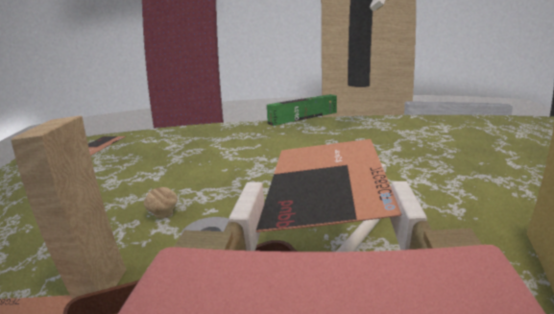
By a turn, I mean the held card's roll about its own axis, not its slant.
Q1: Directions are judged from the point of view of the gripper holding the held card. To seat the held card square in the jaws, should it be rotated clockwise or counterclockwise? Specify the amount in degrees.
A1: 7° clockwise

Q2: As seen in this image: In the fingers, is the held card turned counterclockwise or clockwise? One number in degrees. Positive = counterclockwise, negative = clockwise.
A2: +7

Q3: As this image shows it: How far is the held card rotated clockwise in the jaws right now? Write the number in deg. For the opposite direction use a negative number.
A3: -7

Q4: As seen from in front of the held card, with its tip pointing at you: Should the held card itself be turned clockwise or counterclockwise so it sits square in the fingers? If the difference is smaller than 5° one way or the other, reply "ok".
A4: counterclockwise
